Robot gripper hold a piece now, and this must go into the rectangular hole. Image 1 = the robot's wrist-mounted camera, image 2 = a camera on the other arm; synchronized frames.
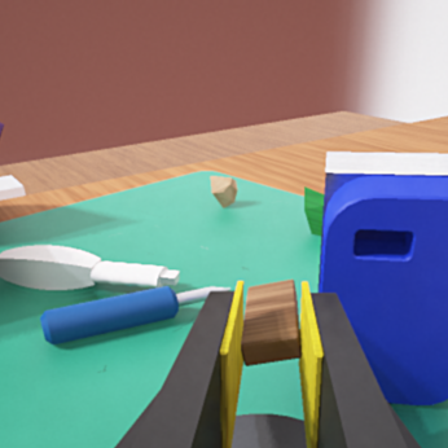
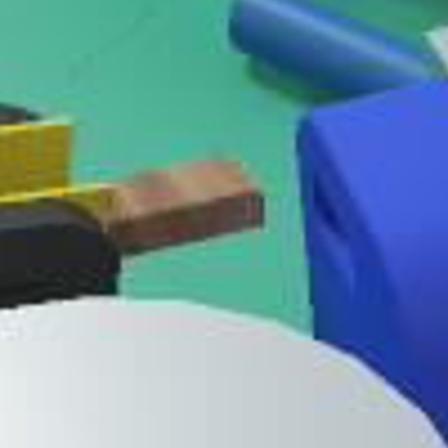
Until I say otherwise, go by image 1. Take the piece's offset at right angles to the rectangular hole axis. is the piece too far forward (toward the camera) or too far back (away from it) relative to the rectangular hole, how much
too far back, 11.5 mm
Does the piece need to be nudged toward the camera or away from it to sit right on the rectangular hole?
Toward it
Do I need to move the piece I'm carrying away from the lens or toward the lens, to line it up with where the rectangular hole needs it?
I need to move it toward the lens.
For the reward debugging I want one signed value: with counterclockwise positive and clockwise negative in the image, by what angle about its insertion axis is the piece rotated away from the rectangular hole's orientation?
12°
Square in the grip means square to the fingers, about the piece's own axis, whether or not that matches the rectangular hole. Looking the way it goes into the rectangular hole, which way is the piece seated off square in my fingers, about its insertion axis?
Counterclockwise
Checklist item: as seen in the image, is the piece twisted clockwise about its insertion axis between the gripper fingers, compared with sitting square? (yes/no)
No
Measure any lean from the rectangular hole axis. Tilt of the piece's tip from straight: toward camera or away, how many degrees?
Away, 6°
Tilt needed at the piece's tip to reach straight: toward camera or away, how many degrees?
Toward, 6°
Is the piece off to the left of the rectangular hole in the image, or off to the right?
It's off to the left.
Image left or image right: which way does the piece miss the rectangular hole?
Image left
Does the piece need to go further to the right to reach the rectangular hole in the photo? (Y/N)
Y
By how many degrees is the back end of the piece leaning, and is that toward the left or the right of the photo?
6°, toward the right.
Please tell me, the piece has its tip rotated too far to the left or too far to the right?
Too far to the left.
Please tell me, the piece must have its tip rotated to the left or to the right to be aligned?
To the right.
